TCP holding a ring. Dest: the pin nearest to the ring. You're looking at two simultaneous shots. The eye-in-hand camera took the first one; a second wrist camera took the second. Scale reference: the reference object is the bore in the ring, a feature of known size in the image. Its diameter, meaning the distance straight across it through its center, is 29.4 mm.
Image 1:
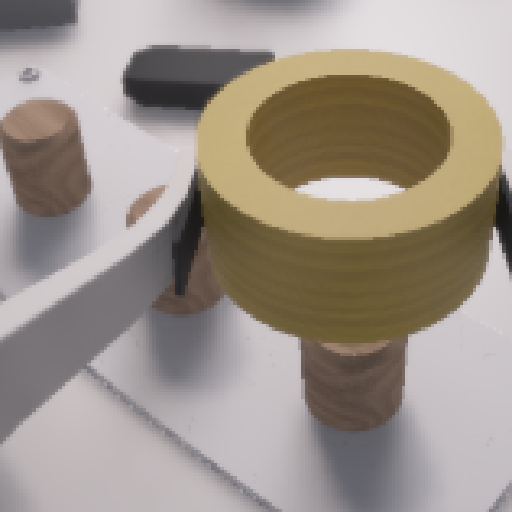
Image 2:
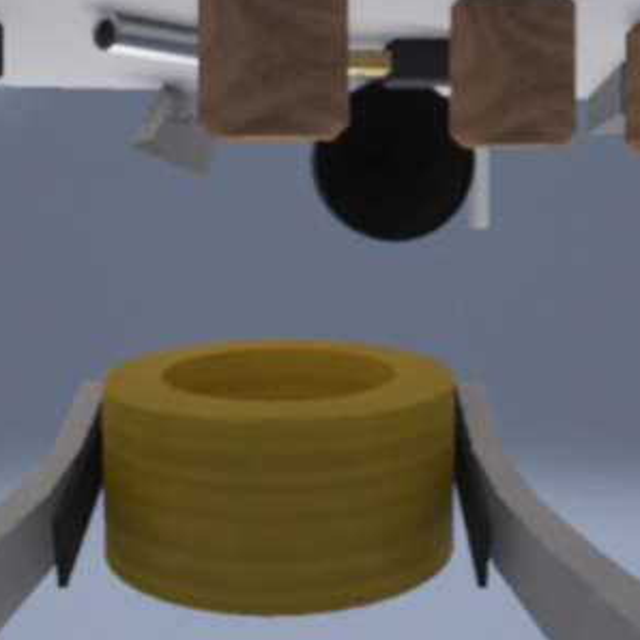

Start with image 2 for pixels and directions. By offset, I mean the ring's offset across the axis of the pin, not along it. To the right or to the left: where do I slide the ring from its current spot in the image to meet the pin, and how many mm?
To the left, 1 mm
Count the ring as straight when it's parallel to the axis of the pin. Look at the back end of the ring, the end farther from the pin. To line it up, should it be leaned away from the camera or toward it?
Toward it
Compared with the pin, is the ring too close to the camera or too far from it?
Too close
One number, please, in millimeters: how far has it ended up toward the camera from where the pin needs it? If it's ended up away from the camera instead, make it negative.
+7 mm
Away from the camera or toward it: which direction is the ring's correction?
Away from the camera.
